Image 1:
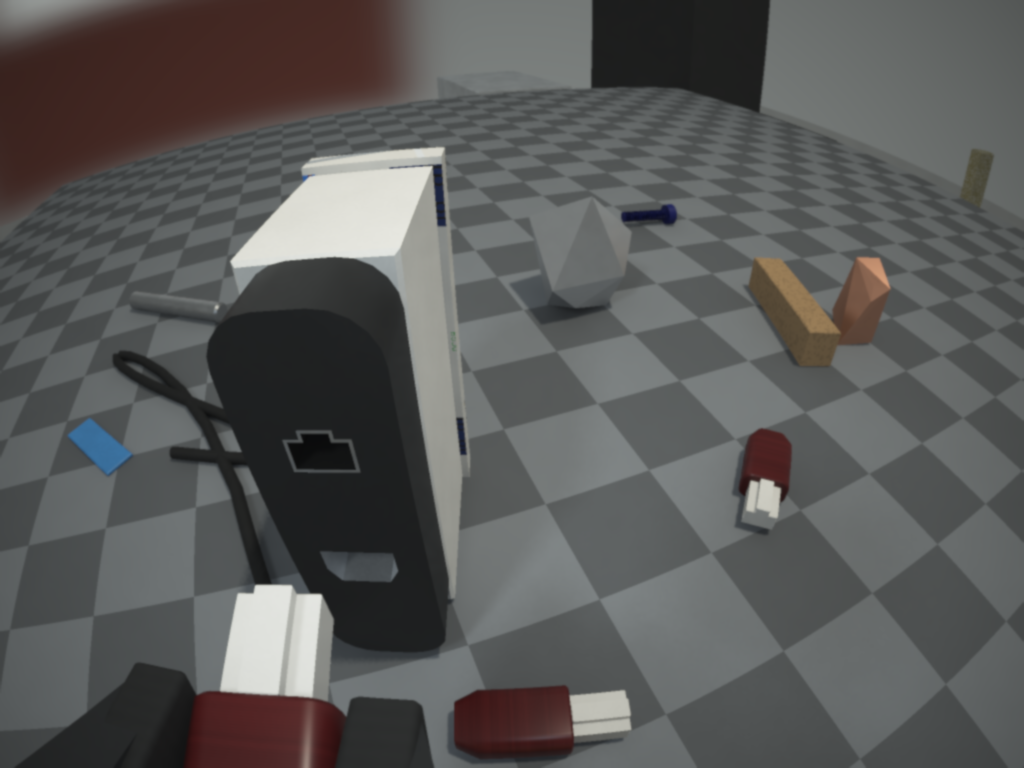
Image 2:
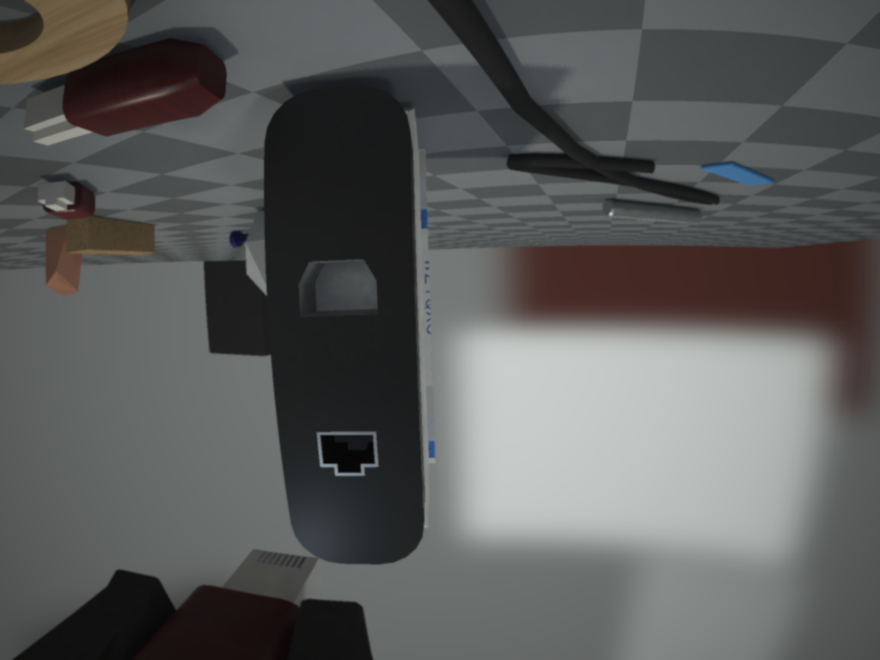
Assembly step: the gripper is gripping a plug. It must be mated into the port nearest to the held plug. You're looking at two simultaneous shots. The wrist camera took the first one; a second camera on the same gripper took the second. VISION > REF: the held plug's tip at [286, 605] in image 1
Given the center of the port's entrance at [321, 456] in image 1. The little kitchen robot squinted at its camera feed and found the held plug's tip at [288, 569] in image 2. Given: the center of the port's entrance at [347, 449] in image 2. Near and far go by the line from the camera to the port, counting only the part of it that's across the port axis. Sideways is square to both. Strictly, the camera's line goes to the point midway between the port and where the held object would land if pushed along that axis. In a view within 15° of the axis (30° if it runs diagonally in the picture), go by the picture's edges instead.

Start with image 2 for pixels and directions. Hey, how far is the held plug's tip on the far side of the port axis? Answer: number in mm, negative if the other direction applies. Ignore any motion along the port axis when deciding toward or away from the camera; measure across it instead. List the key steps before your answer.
Image 2: tip at [288, 569], port at [347, 449]
Image 1: tip at [286, 605], port at [321, 456]
Let g be the gap along the axis, d the offset away from image 2's camera, and s the offset to the right in image 2
s ≈ -0.8 mm
In image 2 it looks 22.9 mm out along the axis: 0.39 g + 0.92 d + 0.01 s = 22.9
In image 1 it looks 20.7 mm out along the axis: 0.74 g - 0.67 d - 0.01 s = 20.7
Solving: g = 36.5 mm, d = 9.4 mm
So: 9.4
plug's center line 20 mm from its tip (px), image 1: [269, 749]
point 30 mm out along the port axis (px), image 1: [281, 594]
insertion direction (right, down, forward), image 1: [-0.02, -0.61, 0.79]
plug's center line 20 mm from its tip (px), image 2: [239, 644]
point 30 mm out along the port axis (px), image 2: [319, 511]
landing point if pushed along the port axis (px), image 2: [328, 481]
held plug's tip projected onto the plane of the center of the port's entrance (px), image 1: [338, 423]
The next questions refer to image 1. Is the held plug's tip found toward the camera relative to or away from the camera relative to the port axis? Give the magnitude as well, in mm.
toward, 9.4 mm
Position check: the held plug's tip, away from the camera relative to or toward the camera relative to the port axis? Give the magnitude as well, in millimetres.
toward, 9.4 mm
